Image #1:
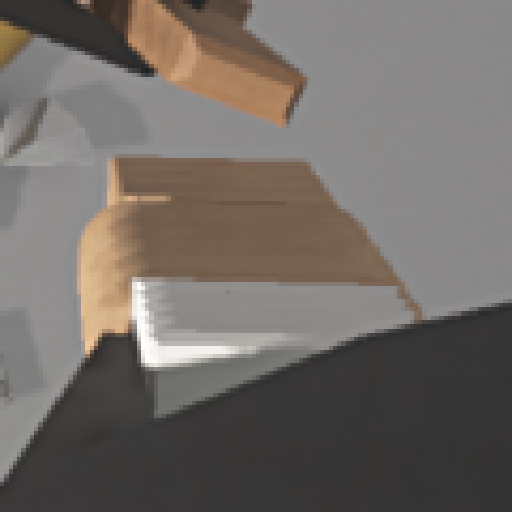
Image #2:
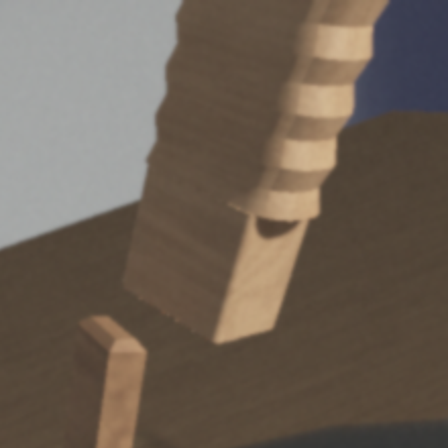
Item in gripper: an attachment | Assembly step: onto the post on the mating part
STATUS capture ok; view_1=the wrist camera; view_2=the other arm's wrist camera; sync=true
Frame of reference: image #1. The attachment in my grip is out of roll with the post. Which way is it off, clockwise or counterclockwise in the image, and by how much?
Counterclockwise, by 20°.

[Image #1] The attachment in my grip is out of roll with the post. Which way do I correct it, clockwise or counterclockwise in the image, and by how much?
Clockwise, by 20°.

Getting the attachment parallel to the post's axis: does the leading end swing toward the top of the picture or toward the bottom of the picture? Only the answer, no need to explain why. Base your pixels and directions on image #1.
up

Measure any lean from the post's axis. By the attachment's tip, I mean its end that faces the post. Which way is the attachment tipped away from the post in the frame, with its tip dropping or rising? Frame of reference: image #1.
dropping

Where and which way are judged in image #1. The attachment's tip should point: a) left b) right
a

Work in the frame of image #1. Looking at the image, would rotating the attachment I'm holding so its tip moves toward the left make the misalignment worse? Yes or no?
No

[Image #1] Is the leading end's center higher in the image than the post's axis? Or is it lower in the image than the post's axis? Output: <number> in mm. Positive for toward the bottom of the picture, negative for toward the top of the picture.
14.7

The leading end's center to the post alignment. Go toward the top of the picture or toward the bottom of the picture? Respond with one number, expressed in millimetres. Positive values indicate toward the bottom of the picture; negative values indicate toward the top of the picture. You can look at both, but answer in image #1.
-14.7

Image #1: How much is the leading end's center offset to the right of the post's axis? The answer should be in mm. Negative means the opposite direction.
-4.4

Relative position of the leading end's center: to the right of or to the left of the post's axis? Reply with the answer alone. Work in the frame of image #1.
left
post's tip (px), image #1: [242, 83]
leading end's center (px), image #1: [207, 218]
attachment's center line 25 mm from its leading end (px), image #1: [230, 277]
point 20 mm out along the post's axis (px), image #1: [292, 128]
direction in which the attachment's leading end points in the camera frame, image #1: [-0.04, -0.32, 0.95]
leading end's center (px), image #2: [195, 307]
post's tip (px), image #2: [111, 327]
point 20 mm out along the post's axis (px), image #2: [128, 201]
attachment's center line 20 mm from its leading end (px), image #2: [226, 188]
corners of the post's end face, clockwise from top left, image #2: [90, 316], [107, 316], [134, 339], [116, 339]
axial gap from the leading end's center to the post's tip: 2.7 mm
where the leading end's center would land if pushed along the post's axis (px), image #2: [192, 322]
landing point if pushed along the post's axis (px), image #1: [202, 211]
